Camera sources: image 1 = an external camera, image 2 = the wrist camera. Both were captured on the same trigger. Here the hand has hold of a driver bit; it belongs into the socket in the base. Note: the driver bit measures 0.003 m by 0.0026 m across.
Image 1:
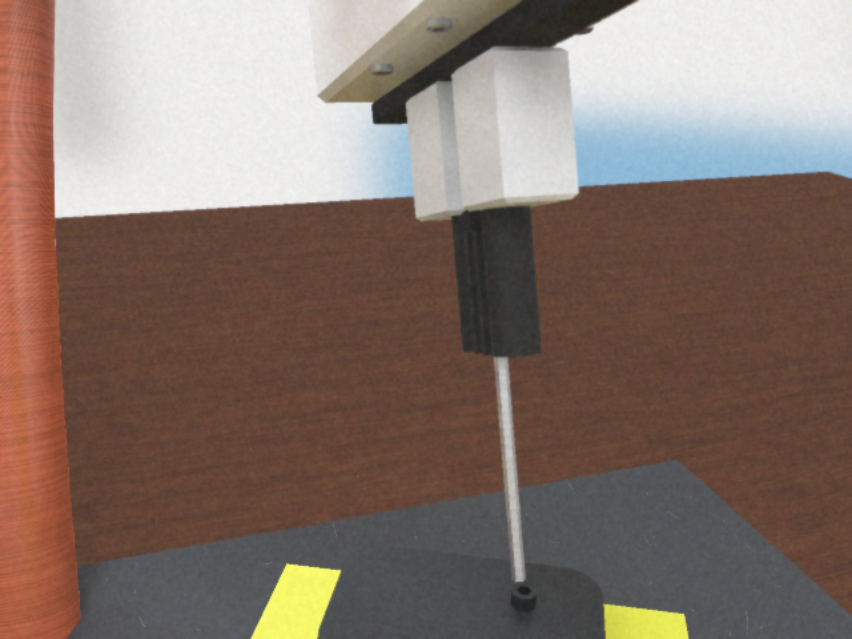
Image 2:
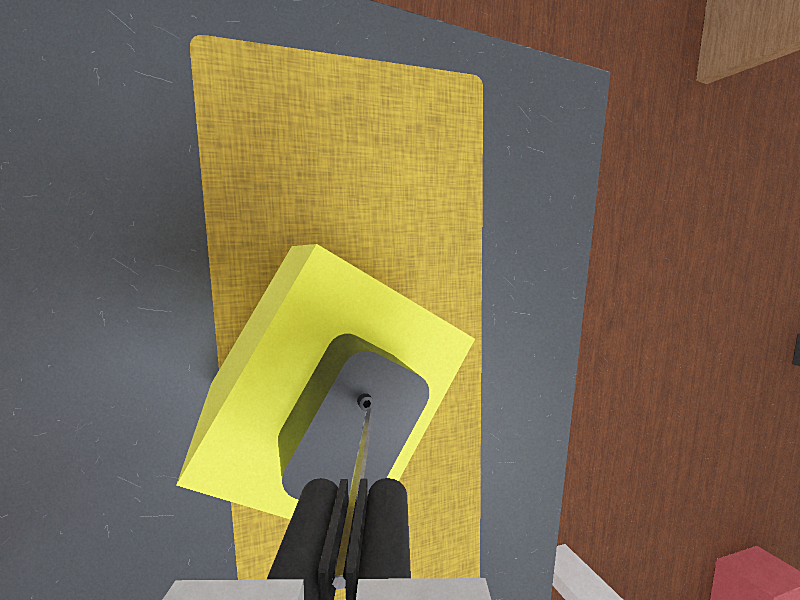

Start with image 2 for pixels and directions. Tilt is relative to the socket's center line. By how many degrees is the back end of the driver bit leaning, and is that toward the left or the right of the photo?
20°, toward the left.
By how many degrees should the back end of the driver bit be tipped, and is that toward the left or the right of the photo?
20°, toward the right.
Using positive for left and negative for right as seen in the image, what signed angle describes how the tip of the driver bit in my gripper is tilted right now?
-20°
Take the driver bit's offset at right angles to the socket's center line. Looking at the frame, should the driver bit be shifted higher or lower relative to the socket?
Higher
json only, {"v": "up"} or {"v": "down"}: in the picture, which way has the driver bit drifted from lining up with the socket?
{"v": "down"}
